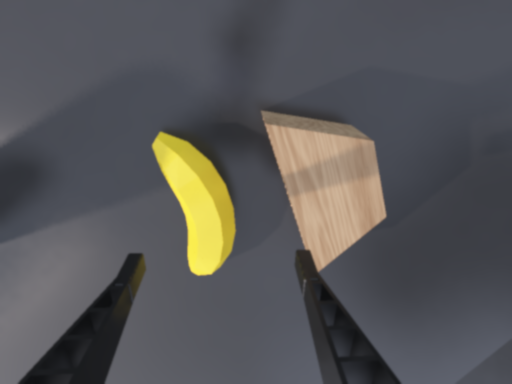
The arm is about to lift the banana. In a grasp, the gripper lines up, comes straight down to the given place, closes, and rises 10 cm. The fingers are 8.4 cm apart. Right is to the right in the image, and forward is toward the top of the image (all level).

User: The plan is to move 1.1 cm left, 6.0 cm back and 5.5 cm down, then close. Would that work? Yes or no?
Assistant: No

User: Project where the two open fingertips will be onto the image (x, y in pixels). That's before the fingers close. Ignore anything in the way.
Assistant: [161, 278] and [265, 275]
